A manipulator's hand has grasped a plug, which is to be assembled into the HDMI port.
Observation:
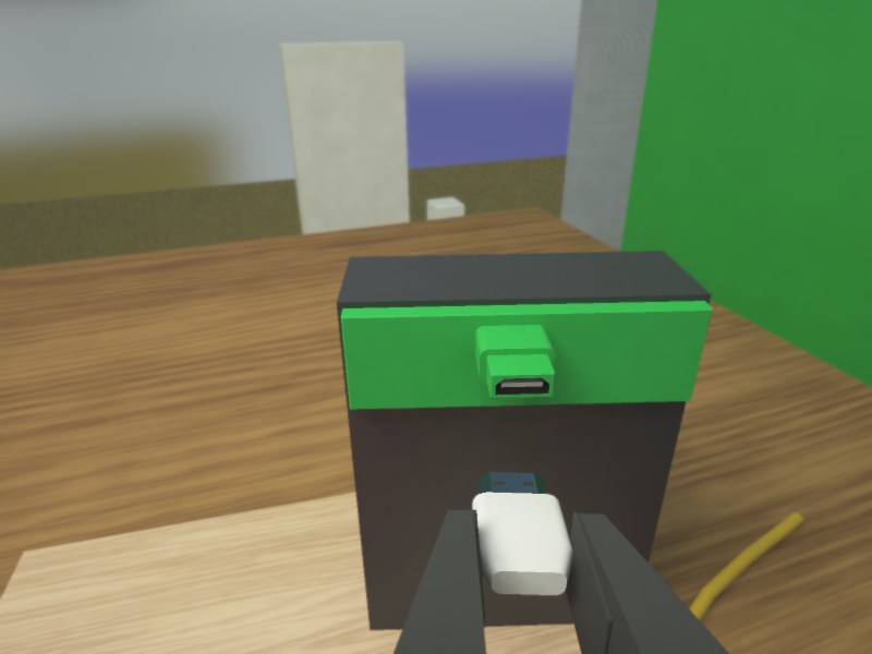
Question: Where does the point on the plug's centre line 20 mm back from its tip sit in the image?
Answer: (521, 542)
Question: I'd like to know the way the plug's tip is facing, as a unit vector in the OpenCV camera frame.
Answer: [0.02, -0.35, 0.94]
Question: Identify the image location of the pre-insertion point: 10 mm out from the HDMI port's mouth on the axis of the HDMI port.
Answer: (528, 408)
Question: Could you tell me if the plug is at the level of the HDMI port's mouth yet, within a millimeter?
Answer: No
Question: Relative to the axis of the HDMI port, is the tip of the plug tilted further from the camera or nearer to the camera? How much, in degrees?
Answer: 8° further
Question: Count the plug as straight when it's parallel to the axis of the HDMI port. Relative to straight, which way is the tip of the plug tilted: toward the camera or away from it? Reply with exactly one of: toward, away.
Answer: away
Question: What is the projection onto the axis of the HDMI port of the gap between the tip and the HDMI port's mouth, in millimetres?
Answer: 31.6
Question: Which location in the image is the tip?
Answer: (510, 480)
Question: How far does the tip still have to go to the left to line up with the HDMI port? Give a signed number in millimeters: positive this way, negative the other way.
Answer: -8.3
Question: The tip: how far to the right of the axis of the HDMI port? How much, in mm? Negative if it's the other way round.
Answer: -8.3
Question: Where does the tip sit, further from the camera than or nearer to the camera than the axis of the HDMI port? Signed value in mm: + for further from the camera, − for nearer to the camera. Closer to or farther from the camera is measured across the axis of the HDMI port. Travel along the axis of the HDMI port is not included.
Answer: +2.1
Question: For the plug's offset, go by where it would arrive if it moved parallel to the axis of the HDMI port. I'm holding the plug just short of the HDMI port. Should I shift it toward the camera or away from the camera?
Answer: I should shift it toward the camera.
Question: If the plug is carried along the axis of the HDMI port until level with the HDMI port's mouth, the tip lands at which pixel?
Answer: (494, 399)
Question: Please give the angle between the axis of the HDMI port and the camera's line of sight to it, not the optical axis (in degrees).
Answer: 35
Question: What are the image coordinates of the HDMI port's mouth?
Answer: (522, 386)
